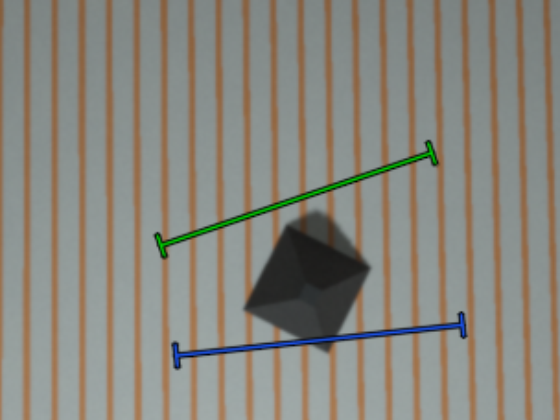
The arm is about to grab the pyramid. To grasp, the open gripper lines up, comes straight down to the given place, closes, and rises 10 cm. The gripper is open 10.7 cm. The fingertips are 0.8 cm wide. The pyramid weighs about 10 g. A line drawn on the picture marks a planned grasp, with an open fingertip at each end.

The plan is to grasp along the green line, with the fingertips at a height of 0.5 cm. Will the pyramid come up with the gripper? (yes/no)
no
